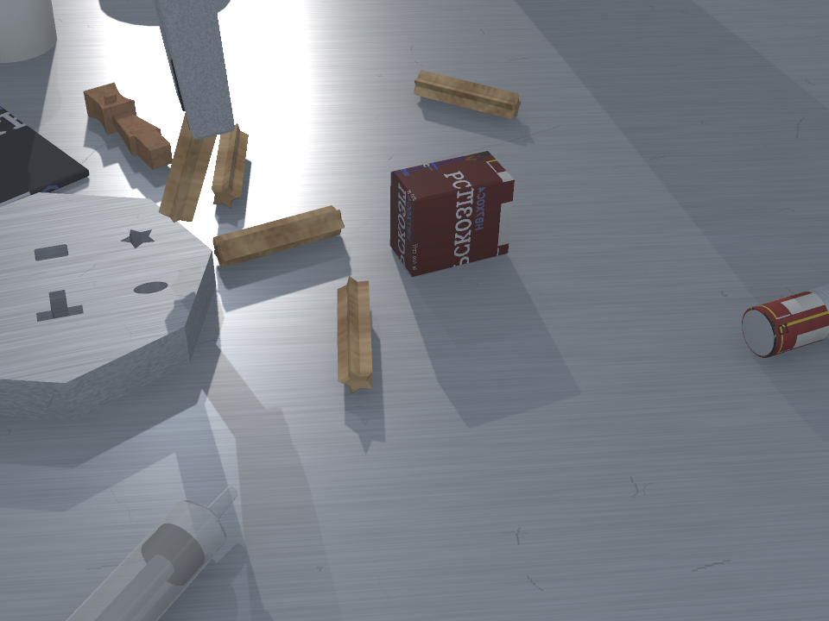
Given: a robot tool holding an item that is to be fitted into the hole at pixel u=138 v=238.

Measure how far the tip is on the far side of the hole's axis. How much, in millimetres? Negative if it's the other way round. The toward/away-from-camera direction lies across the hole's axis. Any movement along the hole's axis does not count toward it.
-8.0
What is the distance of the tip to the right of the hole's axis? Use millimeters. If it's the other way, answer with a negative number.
11.1
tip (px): [175, 216]
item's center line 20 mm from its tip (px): [192, 154]
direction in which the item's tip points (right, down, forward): [-0.34, 0.79, 0.51]
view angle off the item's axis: 60°
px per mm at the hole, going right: 3.6
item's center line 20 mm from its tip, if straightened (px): [167, 154]
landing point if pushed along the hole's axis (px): [180, 248]
